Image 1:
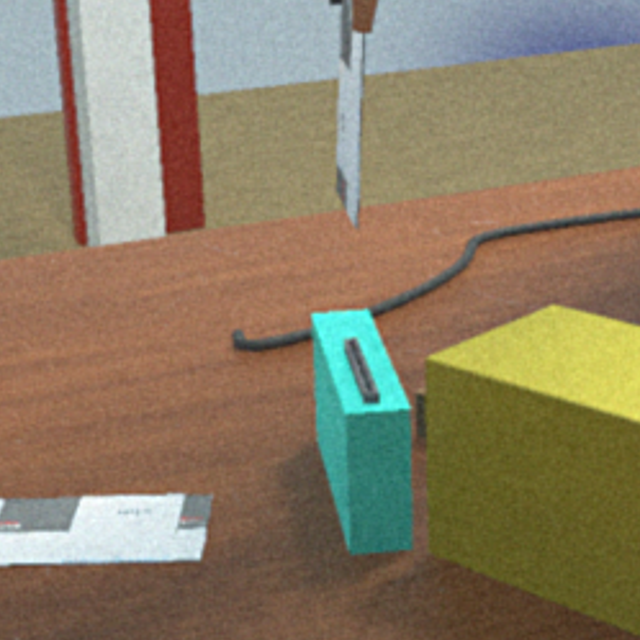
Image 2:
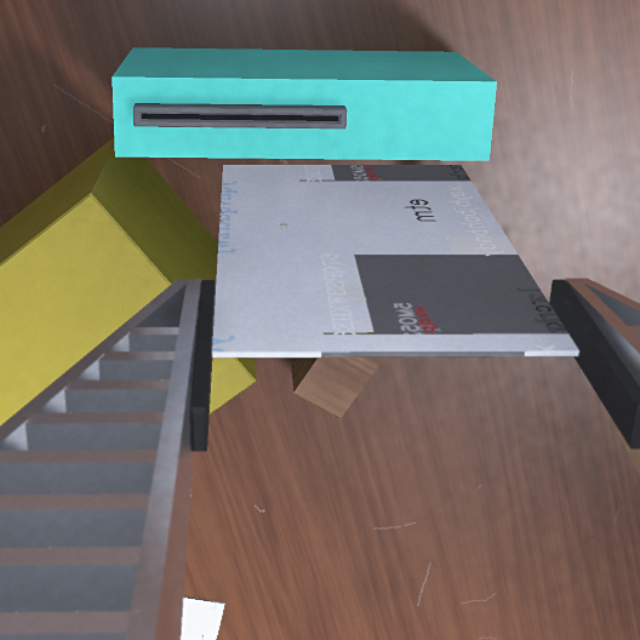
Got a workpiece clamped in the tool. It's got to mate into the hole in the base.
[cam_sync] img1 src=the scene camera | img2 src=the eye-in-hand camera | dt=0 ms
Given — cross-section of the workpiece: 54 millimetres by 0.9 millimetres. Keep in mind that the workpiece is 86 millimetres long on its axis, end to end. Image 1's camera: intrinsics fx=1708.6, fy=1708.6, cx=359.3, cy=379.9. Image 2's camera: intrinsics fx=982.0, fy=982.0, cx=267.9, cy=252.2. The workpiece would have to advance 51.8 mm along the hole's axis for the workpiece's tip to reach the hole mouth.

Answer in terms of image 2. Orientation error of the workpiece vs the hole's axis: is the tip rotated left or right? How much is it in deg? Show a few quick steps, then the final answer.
Tip at (342, 166)
50 mm back along its center line: (368, 255)
If it were straight, that would be at (368, 239)
The difference has a component of 0.1 px right
At about 5.56 px/mm, that's 0.1 / 5.56 = 0.0 mm
Its rear end leans asin(0.0 / 50) = 0° that way
=> 0°
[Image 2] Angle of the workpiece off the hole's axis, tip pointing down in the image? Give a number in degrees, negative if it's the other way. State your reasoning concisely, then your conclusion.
Tip at (342, 166)
50 mm back along its center line: (368, 255)
If it were straight, that would be at (368, 239)
The difference has a component of 16.4 px down in the image
At about 5.25 px/mm, that's 16.4 / 5.25 = 3.1 mm
Its rear end leans asin(3.1 / 50) = 4° that way, so its tip points up in the image
=> -4
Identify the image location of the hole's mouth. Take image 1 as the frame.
(360, 364)
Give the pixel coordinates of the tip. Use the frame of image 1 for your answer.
(346, 209)
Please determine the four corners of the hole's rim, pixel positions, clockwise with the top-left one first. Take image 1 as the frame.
(349, 339), (352, 339), (372, 390), (368, 390)
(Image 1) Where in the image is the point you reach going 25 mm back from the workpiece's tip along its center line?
(348, 142)
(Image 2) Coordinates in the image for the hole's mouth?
(240, 117)
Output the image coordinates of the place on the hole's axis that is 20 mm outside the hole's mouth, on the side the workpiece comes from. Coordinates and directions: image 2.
(240, 134)
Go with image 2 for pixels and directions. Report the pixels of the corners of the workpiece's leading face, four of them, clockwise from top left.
(229, 164), (455, 164), (454, 168), (229, 168)
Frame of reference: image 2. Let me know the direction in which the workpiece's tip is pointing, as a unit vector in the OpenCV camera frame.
[-0.02, -0.40, 0.92]
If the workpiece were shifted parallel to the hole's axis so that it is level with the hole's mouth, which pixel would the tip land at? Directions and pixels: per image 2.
(324, 117)
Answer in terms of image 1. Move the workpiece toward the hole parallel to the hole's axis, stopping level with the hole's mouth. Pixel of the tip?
(351, 342)
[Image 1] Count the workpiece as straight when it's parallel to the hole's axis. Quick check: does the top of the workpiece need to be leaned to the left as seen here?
Yes.
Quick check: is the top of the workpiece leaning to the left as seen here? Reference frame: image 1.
No.
